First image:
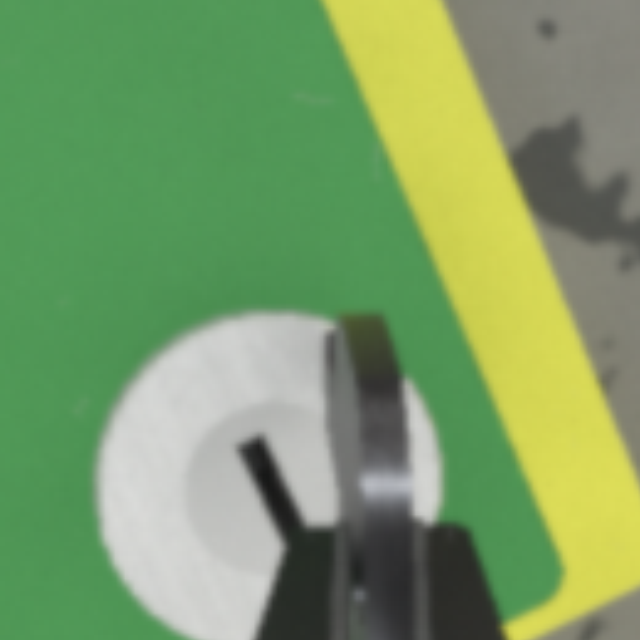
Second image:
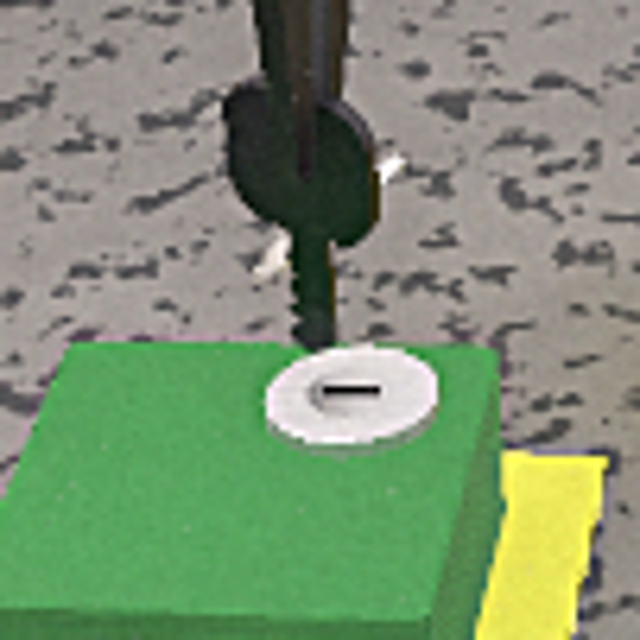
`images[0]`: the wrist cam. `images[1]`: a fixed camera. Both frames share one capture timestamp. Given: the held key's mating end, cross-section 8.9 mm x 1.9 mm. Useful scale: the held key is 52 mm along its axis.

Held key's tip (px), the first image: x=334, y=369
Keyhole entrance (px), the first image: x=273, y=489
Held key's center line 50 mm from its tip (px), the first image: x=387, y=613
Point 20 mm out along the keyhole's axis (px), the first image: x=314, y=552
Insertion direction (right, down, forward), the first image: [-0.22, -0.29, 0.93]
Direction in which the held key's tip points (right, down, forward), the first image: [-0.10, -0.40, 0.91]
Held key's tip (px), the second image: x=313, y=348
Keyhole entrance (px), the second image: x=351, y=392
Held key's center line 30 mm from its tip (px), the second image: x=304, y=205
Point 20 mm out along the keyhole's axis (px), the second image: x=342, y=286
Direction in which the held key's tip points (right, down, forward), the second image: [0.11, 0.61, 0.78]
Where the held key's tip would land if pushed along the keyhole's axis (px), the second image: x=315, y=363
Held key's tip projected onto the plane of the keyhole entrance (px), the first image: x=328, y=363

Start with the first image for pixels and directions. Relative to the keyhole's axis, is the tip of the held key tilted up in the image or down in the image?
Up

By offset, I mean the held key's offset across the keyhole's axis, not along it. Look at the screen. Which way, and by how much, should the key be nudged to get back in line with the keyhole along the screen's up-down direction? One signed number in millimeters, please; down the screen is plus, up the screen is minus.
+10 mm

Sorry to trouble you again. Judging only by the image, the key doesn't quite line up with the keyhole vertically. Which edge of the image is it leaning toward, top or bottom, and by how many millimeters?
Top, 10 mm

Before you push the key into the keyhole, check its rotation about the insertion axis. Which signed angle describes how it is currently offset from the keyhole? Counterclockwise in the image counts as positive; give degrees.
-22°

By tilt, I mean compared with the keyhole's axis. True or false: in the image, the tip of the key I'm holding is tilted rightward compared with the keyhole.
True

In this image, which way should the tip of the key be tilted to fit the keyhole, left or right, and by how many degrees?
Left, 7 degrees

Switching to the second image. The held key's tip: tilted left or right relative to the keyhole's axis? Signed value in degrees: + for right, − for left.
-1
